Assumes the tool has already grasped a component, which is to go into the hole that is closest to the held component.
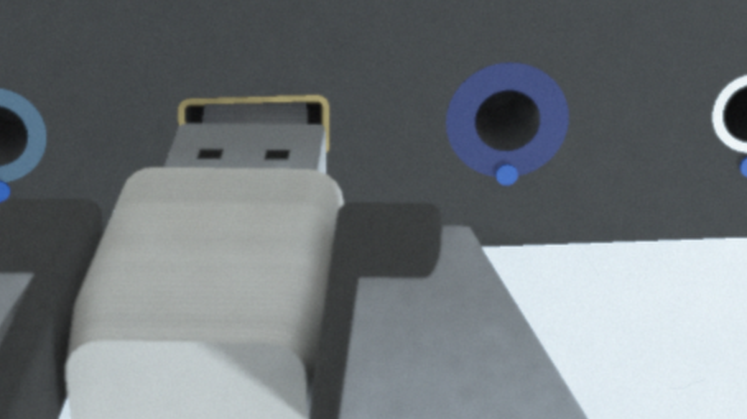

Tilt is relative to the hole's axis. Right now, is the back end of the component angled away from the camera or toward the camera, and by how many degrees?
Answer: Away from the camera, 4 degrees
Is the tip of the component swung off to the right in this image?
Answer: Yes.
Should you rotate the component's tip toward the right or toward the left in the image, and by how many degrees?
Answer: Toward the left, 6°
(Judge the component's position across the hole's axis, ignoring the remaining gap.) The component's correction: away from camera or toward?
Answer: Away from the camera.
